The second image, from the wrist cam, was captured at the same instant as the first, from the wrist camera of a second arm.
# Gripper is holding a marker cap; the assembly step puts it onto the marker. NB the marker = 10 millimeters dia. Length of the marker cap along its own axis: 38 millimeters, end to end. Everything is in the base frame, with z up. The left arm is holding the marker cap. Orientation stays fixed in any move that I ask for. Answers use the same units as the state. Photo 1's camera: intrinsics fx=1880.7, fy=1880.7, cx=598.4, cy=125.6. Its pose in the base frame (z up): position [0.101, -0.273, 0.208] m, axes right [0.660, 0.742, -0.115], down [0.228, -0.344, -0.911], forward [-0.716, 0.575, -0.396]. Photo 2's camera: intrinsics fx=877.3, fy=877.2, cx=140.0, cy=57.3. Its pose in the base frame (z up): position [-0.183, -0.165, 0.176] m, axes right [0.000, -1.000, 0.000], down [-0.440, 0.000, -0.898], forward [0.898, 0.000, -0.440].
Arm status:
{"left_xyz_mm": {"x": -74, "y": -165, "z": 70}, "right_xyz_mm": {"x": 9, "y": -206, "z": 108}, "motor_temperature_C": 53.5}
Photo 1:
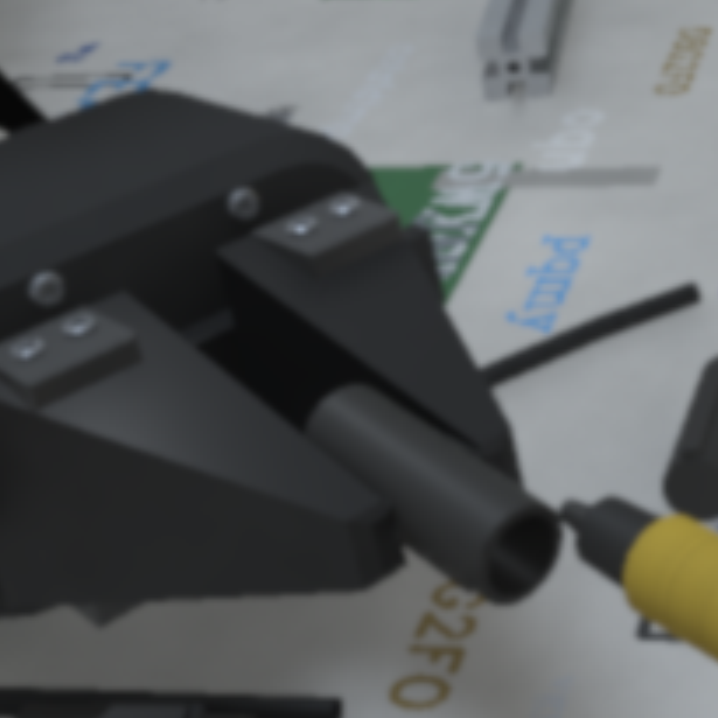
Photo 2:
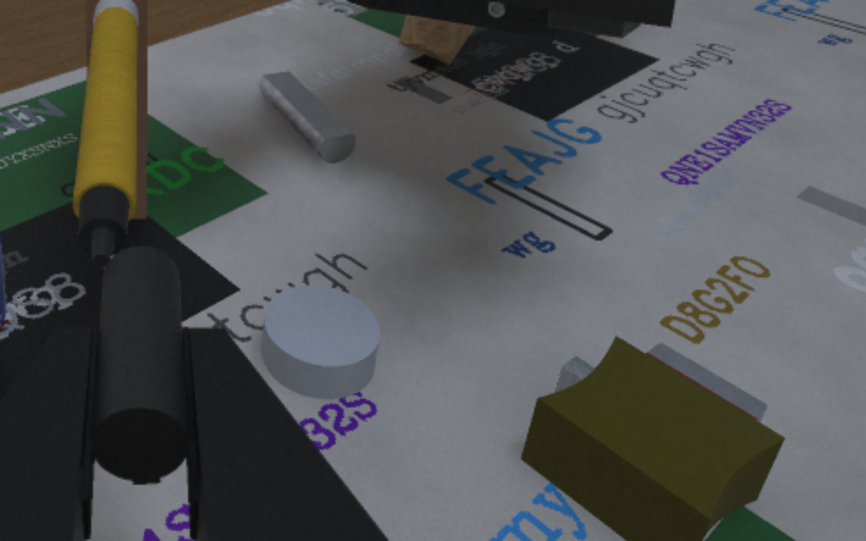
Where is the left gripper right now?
{"x": -74, "y": -165, "z": 70}
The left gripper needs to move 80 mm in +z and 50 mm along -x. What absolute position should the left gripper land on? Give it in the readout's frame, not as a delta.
{"x": -124, "y": -165, "z": 150}
